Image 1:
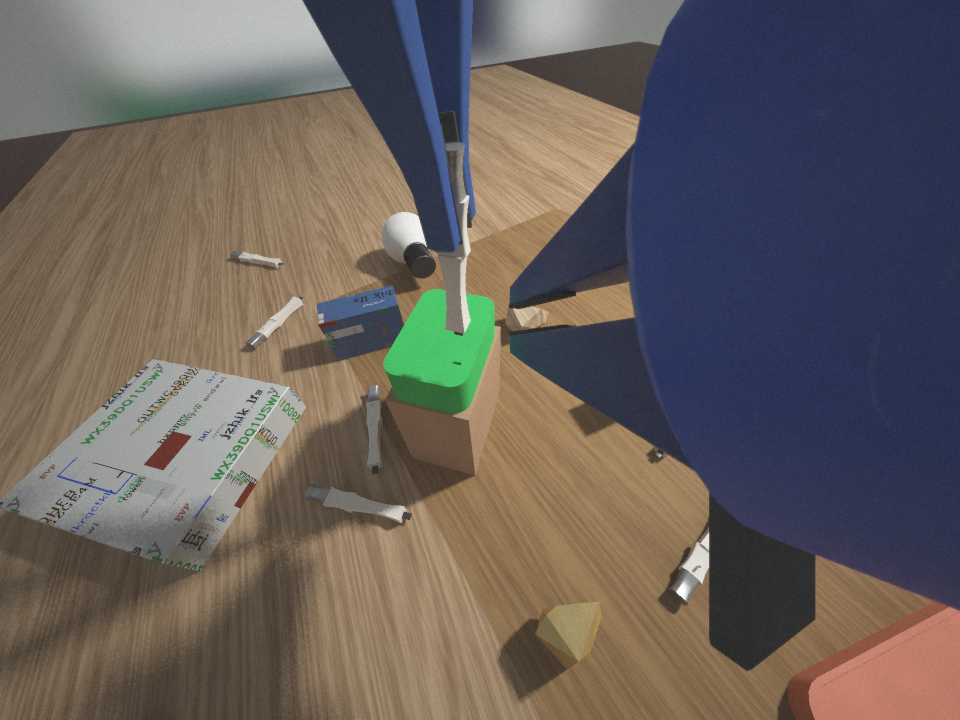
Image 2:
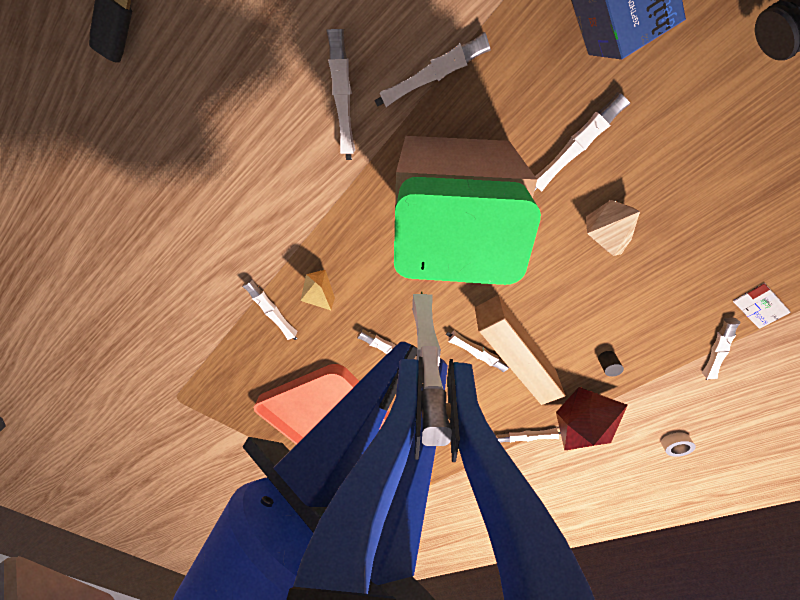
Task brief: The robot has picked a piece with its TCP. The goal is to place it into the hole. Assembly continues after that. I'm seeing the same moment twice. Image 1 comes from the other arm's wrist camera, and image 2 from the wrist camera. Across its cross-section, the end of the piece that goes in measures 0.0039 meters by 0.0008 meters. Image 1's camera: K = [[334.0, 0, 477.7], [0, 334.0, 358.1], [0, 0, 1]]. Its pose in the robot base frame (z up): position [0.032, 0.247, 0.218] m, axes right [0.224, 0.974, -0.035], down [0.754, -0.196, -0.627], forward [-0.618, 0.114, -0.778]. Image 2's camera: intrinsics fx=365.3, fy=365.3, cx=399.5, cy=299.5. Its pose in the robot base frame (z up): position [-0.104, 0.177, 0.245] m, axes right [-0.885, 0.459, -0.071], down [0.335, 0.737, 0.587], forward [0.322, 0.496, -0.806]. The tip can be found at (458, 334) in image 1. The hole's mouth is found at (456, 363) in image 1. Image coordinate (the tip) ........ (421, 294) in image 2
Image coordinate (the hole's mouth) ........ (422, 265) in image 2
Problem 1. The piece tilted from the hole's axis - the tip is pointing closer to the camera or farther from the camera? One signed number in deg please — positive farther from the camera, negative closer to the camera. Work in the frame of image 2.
-0.4

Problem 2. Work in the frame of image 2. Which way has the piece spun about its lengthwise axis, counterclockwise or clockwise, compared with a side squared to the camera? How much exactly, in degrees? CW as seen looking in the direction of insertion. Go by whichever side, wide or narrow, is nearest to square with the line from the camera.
Hard to tell from this view: probably between 23.0 deg clockwise and 10.0 deg counterclockwise. A closer look or another angle would help.

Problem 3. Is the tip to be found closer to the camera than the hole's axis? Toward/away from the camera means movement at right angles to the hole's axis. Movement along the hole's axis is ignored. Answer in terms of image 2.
No

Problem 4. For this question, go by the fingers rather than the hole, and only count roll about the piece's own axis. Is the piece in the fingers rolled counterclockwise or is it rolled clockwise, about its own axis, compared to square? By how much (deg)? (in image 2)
Unclear from this view: somewhere between 24.0 deg clockwise and 5.0 deg counterclockwise. I'd look again from closer, or from another side.

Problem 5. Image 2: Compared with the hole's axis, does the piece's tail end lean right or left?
Right

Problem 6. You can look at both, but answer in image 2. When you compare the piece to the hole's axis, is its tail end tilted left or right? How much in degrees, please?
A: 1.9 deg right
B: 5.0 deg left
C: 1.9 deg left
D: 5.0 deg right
D

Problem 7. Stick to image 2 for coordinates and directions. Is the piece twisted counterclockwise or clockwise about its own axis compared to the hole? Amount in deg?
Unclear from this view: probably between 17.0 deg clockwise and 12.0 deg counterclockwise. I'd look again from closer, or from another side.

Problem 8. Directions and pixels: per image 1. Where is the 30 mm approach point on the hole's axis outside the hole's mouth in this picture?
(450, 315)

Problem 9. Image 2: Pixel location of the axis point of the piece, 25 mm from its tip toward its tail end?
(425, 334)

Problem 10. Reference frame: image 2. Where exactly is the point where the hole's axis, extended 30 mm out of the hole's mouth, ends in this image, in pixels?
(421, 304)

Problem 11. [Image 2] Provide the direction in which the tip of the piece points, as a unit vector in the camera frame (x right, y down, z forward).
[-0.02, -0.59, 0.80]

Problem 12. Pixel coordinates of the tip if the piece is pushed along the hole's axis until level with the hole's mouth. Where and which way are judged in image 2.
(422, 270)

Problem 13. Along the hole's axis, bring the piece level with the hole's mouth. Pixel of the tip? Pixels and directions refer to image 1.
(462, 364)
